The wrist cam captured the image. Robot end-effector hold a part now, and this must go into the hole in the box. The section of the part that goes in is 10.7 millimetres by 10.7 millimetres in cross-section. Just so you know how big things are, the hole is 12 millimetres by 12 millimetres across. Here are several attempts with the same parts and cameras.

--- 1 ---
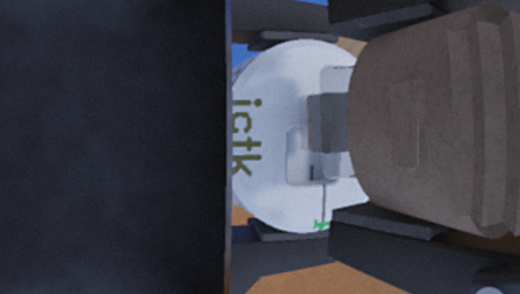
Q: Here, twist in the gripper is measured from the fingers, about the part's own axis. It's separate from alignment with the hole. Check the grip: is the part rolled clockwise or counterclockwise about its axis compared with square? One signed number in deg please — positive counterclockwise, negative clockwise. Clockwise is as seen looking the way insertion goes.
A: 2
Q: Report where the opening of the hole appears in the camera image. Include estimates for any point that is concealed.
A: [314, 156]
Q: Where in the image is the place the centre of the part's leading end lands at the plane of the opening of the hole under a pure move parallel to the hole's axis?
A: [316, 122]
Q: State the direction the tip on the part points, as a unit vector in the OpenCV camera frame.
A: [-0.14, 0.01, 0.99]

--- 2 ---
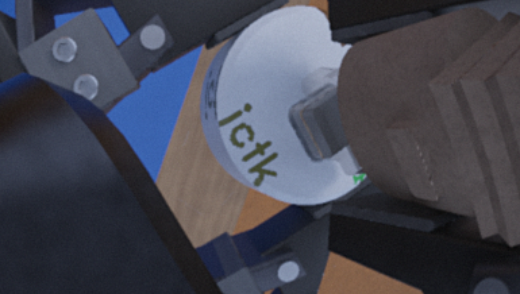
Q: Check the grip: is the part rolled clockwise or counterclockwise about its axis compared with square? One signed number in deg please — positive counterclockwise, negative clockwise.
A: 31
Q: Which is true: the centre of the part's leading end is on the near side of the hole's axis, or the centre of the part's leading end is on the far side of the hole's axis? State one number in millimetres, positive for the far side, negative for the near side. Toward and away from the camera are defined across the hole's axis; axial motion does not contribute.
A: -0.3
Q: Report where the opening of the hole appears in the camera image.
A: [323, 122]
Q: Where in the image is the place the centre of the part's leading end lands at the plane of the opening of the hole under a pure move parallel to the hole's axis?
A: [322, 122]
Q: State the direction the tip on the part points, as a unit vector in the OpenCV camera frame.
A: [-0.14, 0.01, 0.99]

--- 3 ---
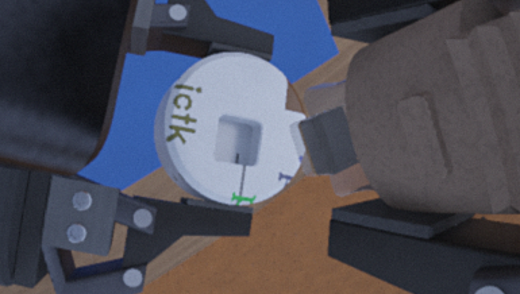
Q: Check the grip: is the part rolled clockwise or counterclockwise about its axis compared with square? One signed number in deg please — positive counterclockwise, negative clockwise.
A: 18
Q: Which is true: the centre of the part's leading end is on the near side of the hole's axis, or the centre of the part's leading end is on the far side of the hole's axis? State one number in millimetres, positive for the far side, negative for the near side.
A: 4.5
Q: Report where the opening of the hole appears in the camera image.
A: [238, 140]
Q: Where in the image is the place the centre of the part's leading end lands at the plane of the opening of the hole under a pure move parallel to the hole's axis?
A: [257, 152]
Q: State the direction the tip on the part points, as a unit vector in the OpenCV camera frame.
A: [-0.22, 0.15, 0.96]

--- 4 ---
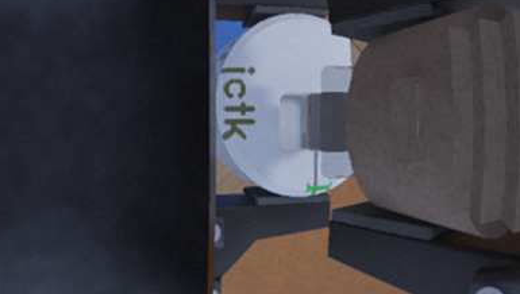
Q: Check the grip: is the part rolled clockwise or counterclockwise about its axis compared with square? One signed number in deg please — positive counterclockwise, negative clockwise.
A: 0
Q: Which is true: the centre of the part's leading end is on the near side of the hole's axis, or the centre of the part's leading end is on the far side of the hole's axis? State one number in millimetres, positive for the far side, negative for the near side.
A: 0.0
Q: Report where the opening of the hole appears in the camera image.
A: [305, 122]
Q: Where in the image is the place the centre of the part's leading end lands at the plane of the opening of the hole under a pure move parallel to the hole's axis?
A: [305, 122]
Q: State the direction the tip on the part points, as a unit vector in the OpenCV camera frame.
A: [-0.14, 0.01, 0.99]

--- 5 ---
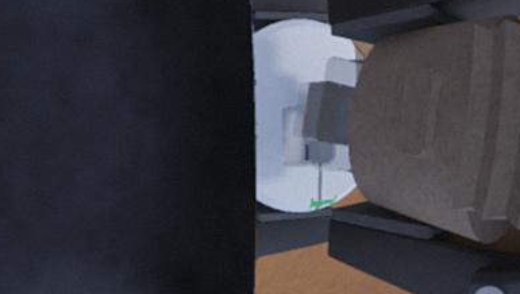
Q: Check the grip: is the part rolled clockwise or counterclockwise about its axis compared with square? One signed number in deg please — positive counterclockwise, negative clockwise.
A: -9
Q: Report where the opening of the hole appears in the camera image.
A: [309, 135]
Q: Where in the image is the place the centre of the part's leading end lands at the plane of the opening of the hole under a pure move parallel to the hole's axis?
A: [310, 113]
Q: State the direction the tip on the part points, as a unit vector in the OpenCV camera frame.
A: [-0.20, -0.05, 0.98]

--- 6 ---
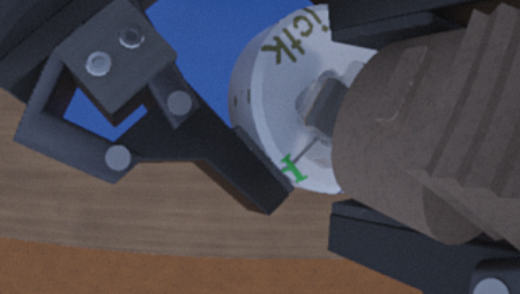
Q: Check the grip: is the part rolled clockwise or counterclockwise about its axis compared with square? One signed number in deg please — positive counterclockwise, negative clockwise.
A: -31
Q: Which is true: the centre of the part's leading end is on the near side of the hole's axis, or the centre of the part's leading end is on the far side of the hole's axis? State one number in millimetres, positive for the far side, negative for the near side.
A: -1.6
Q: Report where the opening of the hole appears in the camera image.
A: [329, 106]
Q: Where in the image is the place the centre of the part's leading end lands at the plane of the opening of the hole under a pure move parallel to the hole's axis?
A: [323, 113]
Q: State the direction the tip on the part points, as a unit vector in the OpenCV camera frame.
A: [-0.07, -0.05, 1.00]

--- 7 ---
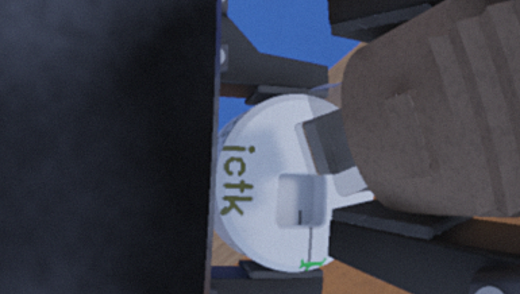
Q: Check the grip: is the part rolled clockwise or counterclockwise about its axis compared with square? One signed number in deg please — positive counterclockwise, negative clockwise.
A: 16
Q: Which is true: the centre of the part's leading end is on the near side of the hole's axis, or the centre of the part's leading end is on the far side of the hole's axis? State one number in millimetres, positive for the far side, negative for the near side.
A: -0.2
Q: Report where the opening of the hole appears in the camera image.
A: [302, 200]
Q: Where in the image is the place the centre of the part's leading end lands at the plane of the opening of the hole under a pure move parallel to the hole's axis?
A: [299, 147]
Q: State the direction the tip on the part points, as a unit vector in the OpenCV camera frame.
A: [-0.15, 0.15, 0.98]
